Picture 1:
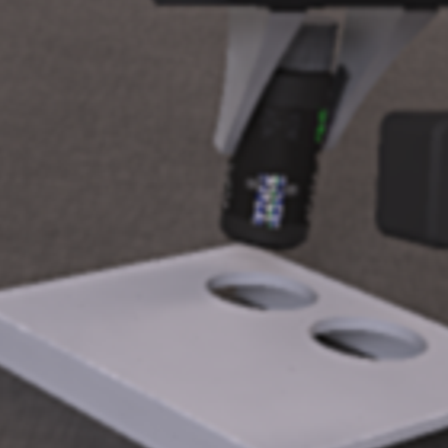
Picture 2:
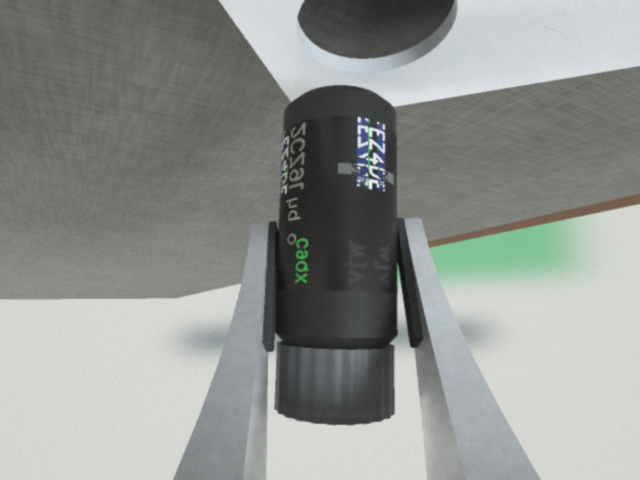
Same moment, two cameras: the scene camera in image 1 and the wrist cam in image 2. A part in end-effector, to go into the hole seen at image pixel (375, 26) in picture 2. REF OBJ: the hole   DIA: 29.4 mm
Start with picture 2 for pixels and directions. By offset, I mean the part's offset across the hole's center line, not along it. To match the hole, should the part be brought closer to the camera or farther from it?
Closer

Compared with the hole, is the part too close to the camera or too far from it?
Too far

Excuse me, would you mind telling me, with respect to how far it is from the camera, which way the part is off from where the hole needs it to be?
Too far from the camera

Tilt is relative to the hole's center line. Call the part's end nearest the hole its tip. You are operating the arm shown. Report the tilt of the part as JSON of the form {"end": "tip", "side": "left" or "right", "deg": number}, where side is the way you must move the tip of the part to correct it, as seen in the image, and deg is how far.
{"end": "tip", "side": "left", "deg": 3}

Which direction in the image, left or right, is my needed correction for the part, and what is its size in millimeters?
Right, 7.8 mm

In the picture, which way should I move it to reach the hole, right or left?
right
